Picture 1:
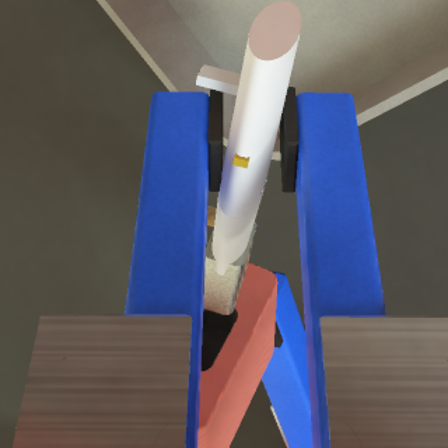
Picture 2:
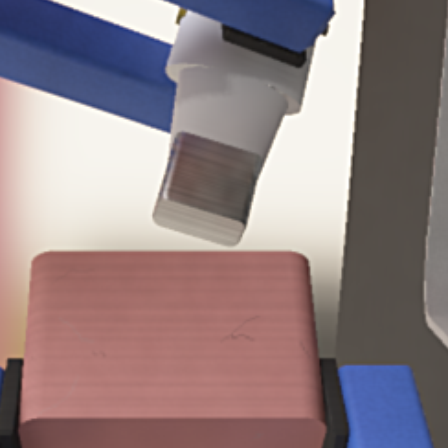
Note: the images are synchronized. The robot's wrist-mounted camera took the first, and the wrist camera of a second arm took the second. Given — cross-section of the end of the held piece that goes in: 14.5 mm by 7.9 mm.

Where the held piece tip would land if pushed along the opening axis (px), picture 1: (221, 318)
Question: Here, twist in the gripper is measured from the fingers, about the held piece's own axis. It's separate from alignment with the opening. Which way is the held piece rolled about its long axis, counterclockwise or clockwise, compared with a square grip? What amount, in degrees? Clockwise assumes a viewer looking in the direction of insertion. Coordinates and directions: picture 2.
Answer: 13 degrees clockwise
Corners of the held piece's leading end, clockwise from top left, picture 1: (211, 261), (245, 270), (230, 316), (194, 306)
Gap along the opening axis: 11.0 mm
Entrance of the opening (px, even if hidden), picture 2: (169, 288)
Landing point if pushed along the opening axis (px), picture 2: (199, 280)
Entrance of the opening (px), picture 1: (202, 332)
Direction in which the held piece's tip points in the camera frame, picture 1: [-0.17, 0.84, 0.52]
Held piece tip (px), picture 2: (198, 223)
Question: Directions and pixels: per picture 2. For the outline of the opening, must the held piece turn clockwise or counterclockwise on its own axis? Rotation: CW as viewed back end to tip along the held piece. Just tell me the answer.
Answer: Clockwise
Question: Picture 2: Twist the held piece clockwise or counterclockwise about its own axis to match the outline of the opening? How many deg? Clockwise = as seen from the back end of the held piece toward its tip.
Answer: 11 degrees clockwise
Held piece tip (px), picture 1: (220, 287)
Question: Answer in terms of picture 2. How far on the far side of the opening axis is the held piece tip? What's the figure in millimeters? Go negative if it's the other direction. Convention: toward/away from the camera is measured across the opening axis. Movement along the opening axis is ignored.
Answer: -1.9
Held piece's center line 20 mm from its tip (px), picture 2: (224, 126)
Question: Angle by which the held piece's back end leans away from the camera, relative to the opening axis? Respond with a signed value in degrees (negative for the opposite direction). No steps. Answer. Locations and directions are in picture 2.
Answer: -4
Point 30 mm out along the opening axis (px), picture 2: (167, 143)
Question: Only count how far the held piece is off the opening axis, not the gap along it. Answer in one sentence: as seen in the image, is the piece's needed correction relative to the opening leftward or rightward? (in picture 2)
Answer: Its needed correction is leftward.
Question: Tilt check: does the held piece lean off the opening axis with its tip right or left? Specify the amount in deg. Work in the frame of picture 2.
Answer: 14 degrees left
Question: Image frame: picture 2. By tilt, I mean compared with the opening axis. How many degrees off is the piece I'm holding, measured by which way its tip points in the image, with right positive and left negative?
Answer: -14°
